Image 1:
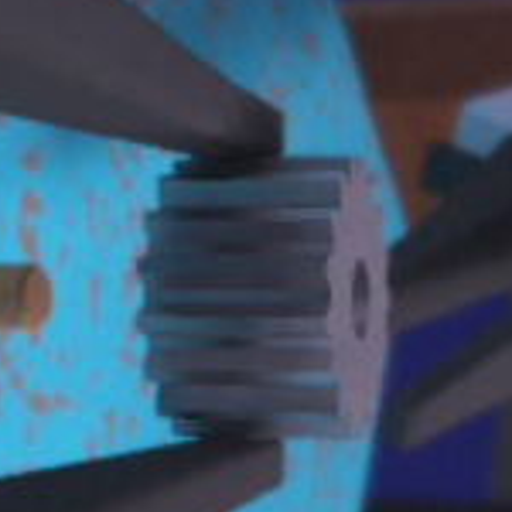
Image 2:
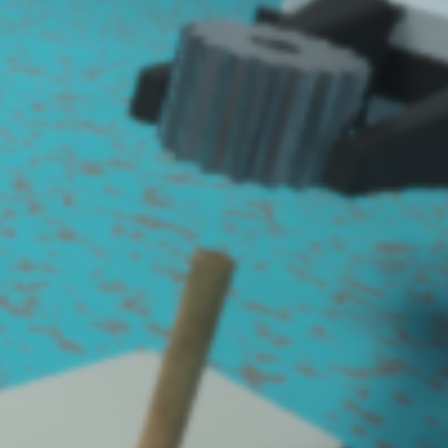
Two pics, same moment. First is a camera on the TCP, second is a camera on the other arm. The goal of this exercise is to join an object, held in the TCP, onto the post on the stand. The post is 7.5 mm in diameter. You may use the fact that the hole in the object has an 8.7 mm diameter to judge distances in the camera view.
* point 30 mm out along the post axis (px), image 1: [299, 296]
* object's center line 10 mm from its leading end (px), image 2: [260, 99]
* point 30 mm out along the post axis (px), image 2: [267, 83]
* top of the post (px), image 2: [216, 255]
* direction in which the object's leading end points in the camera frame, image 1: [-0.98, 0.00, 0.18]
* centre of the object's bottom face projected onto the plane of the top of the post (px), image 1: [39, 297]
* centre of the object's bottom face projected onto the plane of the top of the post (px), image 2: [215, 255]
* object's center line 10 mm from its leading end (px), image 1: [278, 297]
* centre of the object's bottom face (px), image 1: [188, 297]
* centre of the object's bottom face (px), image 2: [244, 157]
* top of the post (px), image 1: [39, 296]
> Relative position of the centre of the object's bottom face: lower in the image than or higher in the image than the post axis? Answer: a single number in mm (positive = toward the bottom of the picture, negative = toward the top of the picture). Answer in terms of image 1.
0
